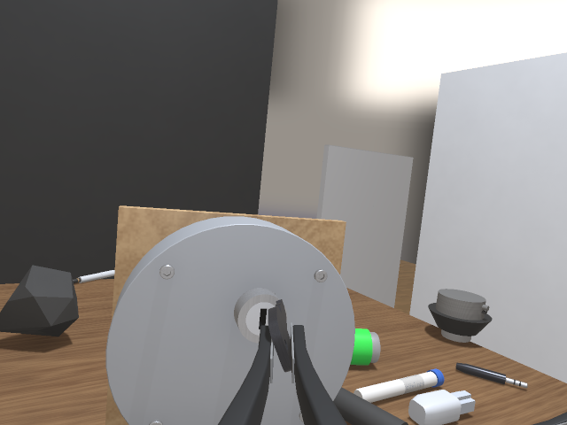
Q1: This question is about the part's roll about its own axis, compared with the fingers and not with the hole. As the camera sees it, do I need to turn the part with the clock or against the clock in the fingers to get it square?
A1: with

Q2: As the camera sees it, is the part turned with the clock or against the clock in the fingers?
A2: against

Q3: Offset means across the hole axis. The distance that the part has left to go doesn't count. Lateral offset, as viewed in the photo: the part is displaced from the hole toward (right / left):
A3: Right

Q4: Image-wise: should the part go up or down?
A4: Down

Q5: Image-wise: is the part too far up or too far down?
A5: Too far up

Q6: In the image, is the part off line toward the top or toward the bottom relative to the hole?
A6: Toward the top

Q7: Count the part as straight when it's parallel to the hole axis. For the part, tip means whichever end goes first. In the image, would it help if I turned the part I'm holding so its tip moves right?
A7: No

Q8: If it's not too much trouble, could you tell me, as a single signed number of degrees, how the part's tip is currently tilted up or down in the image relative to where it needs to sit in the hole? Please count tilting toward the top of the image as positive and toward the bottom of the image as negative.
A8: +4°

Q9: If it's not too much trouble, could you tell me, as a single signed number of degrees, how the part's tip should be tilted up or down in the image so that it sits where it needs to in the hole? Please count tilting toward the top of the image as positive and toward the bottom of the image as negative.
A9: -4°

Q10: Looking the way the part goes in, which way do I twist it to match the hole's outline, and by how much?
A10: Clockwise, 25°

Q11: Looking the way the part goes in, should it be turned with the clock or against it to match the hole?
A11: With it
